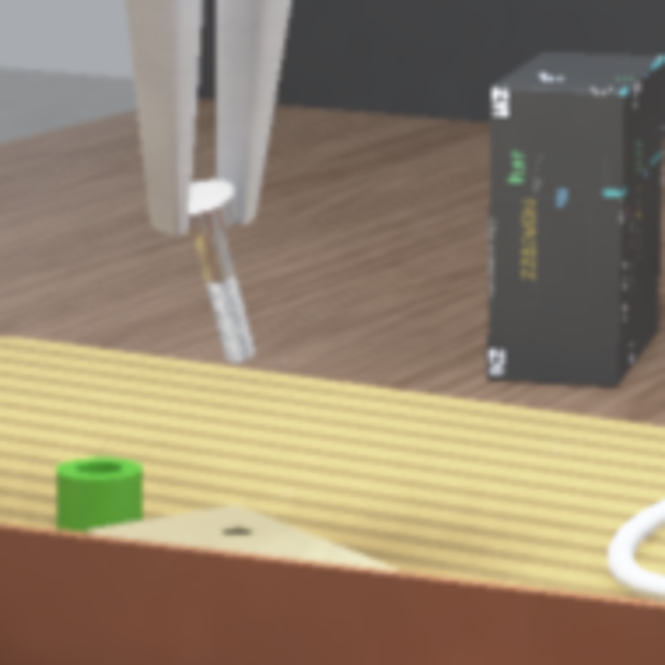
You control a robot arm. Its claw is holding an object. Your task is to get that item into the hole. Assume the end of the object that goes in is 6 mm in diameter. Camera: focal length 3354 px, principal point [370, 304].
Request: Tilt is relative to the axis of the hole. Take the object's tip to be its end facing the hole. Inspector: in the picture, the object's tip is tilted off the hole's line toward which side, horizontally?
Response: Right
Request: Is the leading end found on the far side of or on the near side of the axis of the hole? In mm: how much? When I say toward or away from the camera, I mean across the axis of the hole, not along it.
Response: Can't tell exactly from this view: probably between 2.0 mm to the near side and 10.0 mm to the far side. A closer look or another angle would help.
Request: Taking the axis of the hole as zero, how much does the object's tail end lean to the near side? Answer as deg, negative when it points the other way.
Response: +14
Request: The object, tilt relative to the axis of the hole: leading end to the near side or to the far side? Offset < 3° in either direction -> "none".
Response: far side
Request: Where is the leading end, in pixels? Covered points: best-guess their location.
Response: [240, 355]
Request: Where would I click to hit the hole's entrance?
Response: [236, 531]
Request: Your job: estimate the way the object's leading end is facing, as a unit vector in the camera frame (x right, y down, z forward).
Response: [0.21, 0.87, 0.44]
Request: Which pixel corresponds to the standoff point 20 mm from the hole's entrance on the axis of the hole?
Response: [236, 436]
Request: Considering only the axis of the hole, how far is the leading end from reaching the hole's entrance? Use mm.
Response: 36.5 mm
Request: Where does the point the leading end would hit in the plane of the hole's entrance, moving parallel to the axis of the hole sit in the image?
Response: [241, 531]
